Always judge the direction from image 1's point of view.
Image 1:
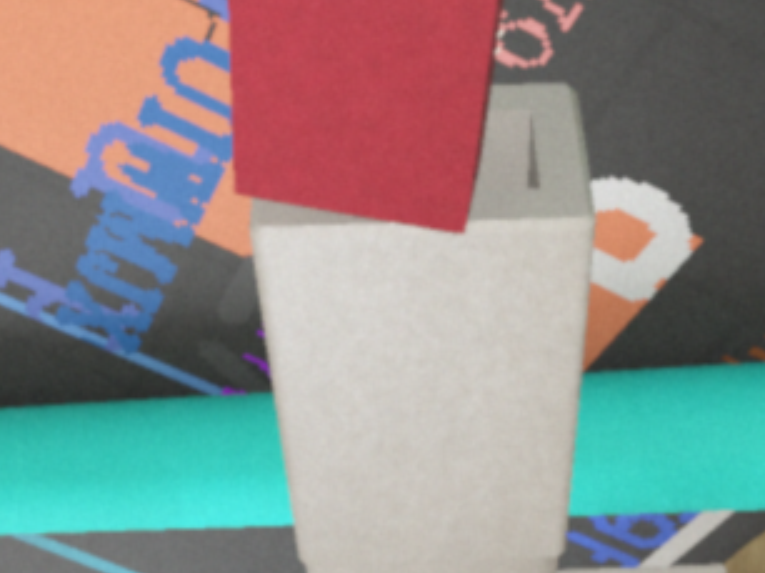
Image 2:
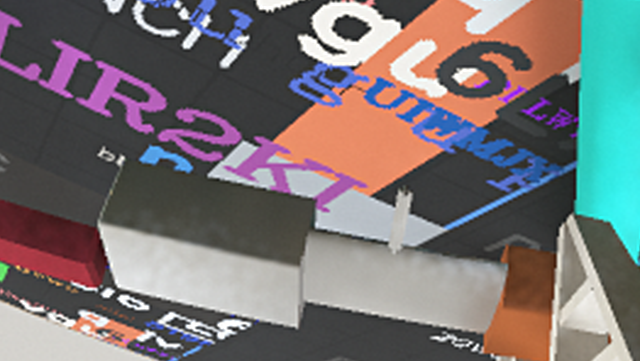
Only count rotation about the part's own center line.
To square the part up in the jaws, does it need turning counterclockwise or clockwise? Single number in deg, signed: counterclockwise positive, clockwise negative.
-3.6
